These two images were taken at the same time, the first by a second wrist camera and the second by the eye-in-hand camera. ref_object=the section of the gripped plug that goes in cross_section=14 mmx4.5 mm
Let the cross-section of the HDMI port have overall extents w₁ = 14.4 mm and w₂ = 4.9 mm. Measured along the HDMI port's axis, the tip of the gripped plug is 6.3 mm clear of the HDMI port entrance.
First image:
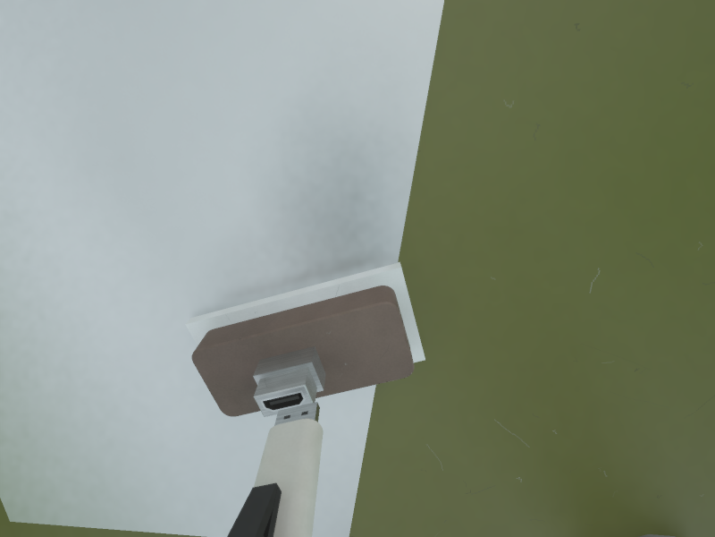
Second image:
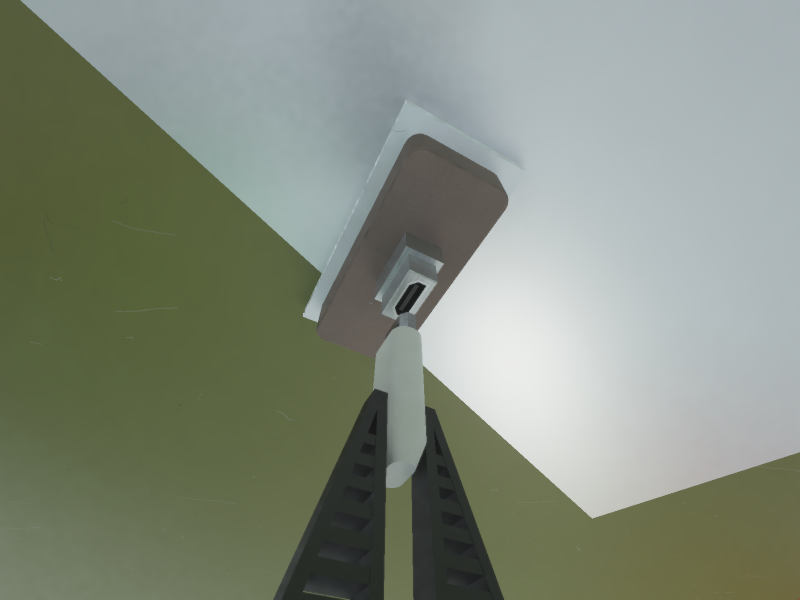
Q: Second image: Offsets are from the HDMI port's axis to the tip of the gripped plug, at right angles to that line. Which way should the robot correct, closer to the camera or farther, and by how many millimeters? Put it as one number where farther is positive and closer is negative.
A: -6.3 mm
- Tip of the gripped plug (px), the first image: (300, 410)
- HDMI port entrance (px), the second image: (408, 299)
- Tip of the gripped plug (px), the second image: (398, 327)
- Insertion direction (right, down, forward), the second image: [0.00, -0.61, 0.79]
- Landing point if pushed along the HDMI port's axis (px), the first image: (302, 397)
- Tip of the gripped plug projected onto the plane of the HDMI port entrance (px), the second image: (398, 315)
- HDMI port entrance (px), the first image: (283, 402)
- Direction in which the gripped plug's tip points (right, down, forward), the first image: [0.00, -0.42, 0.91]
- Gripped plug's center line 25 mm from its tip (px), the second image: (397, 386)
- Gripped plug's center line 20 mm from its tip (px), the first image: (290, 461)
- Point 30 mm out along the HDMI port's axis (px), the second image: (410, 366)
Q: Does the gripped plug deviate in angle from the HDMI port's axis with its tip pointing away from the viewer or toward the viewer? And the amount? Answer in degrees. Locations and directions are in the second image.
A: 1° away
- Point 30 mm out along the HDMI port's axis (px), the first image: (264, 477)
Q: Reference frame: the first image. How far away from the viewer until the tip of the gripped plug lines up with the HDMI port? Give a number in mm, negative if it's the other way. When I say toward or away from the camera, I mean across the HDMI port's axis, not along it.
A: 3.7
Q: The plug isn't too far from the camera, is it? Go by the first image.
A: No, it isn't.
